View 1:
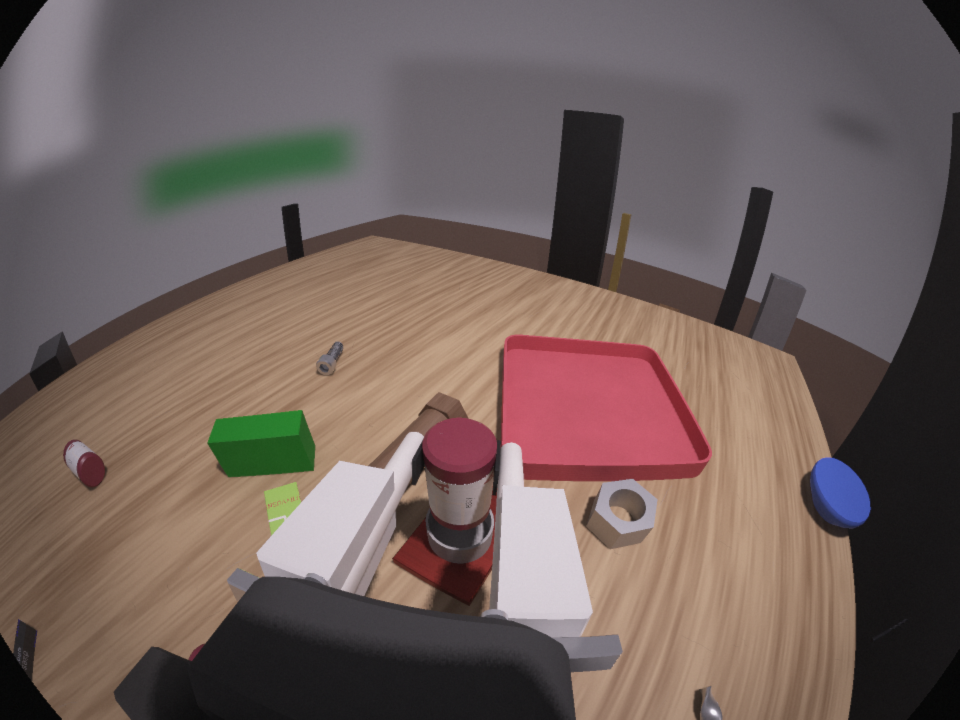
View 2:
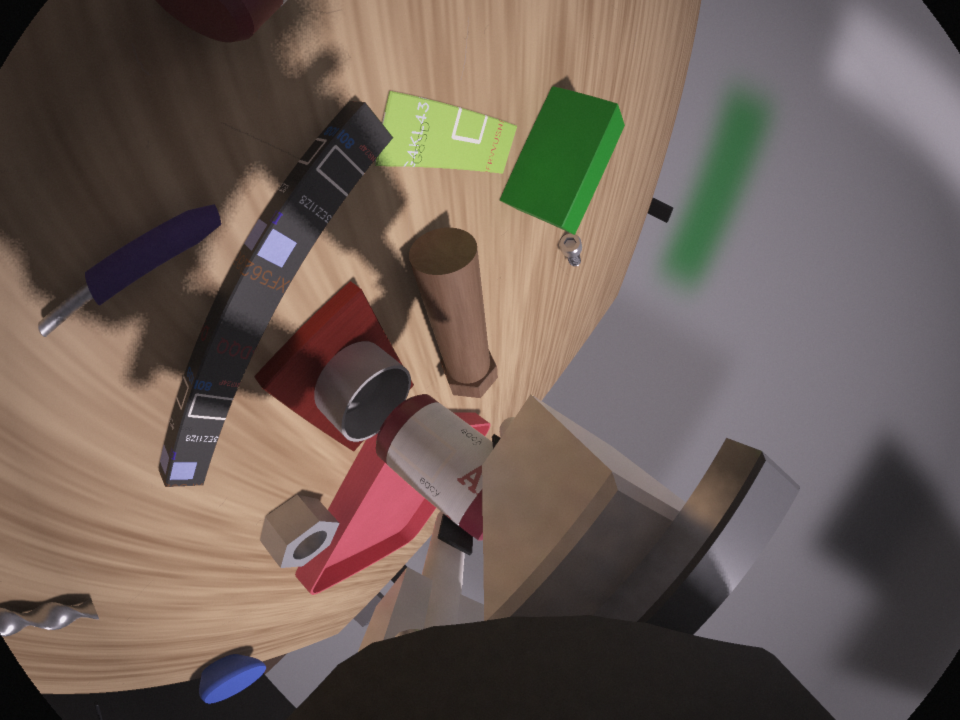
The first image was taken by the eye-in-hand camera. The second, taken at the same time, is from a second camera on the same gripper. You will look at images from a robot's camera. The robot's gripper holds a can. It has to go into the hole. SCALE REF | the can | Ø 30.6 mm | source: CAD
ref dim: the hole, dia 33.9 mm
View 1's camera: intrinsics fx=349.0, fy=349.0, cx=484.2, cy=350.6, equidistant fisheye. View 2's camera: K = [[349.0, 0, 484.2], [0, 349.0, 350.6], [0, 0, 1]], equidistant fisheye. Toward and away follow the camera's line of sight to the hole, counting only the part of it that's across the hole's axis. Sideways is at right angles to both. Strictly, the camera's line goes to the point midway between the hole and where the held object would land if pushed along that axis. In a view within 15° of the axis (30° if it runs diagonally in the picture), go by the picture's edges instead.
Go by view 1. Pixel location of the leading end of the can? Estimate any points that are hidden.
[459, 506]

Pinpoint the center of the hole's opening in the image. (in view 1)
[459, 520]

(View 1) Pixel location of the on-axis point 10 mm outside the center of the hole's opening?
[459, 511]

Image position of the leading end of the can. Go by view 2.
[401, 424]

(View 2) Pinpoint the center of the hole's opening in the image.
[378, 405]

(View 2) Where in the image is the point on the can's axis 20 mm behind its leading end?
[441, 456]

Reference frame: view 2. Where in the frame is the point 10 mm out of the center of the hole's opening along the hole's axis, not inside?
[395, 420]

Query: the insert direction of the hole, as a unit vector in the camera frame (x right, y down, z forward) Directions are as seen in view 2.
[-0.78, -0.51, 0.35]

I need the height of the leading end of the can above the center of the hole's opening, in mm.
12.6

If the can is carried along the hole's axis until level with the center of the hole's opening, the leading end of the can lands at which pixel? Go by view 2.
[380, 405]

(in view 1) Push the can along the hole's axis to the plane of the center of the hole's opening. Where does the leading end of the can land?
[460, 518]

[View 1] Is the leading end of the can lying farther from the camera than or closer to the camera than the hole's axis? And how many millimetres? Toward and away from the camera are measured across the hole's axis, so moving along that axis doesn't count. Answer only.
1.2 mm farther
